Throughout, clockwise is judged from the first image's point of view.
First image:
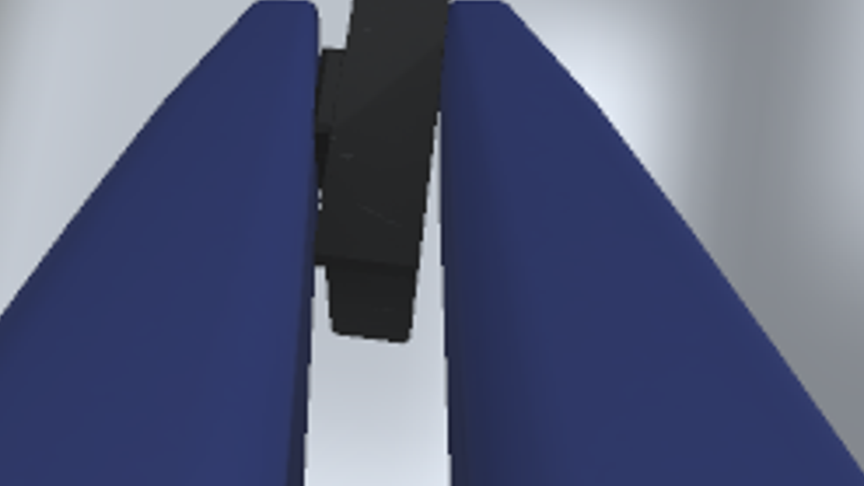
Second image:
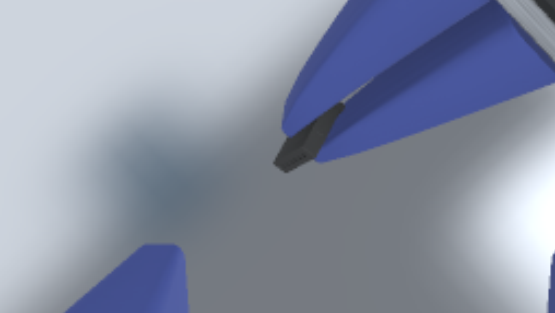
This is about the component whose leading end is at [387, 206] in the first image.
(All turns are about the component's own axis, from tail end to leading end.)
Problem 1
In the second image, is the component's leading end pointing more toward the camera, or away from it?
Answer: toward
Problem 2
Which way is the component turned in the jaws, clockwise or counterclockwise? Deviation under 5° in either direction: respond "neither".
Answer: clockwise
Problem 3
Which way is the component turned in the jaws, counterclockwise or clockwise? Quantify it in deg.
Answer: clockwise, 7°
